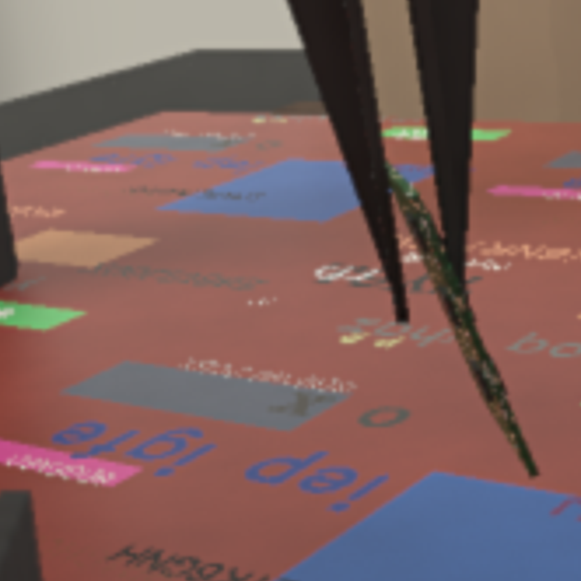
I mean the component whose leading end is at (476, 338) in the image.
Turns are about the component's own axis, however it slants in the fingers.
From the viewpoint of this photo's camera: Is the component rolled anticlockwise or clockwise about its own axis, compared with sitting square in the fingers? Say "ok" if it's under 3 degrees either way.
anticlockwise
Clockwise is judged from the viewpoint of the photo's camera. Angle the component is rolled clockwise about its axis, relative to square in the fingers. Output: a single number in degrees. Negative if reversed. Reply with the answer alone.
-15
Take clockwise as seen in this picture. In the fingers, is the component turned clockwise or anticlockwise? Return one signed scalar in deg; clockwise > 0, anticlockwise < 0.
-15
